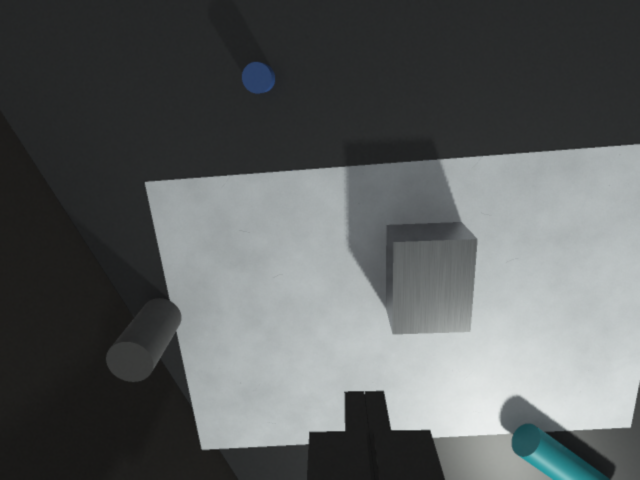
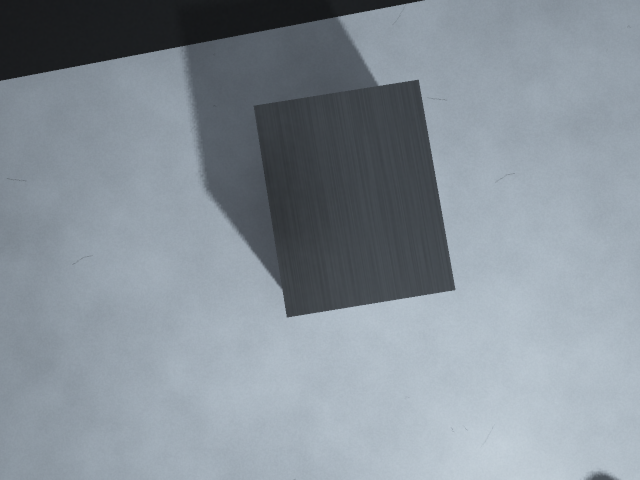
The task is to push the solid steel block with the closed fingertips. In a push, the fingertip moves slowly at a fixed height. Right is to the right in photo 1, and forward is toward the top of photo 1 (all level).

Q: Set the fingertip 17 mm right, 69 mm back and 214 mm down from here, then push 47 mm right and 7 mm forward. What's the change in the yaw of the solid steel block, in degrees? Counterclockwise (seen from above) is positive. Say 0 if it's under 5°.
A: 31
